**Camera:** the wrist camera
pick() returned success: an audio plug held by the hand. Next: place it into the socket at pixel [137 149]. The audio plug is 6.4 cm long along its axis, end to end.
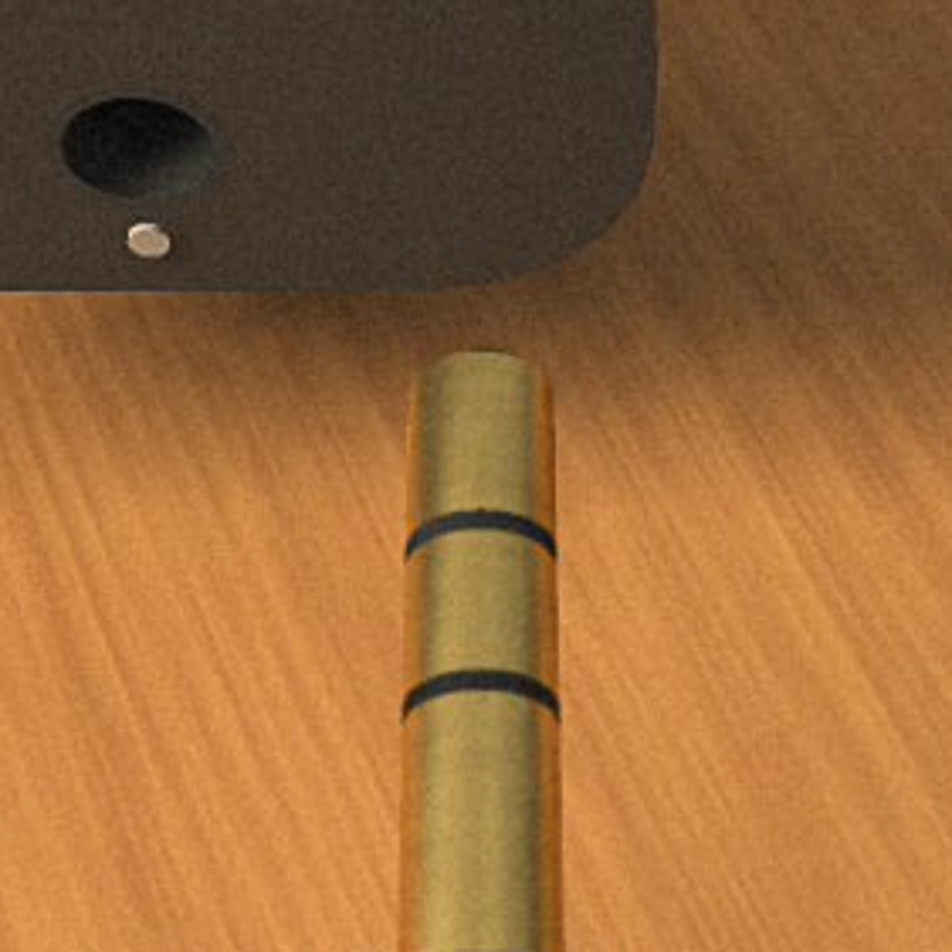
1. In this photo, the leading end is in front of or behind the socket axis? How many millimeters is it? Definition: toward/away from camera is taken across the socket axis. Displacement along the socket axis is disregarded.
Behind, 0.4 mm
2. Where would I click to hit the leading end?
[481, 378]
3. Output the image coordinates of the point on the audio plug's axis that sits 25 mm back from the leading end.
[481, 904]
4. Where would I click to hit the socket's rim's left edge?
[60, 145]
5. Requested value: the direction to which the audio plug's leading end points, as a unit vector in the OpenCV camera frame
[0.00, -0.77, 0.64]
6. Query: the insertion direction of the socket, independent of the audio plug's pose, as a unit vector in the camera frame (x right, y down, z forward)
[0.00, -0.77, 0.64]
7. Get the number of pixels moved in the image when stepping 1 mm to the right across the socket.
21.9
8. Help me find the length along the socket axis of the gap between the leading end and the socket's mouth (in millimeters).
11.9 mm
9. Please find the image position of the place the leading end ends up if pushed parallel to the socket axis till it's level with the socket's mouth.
[481, 171]
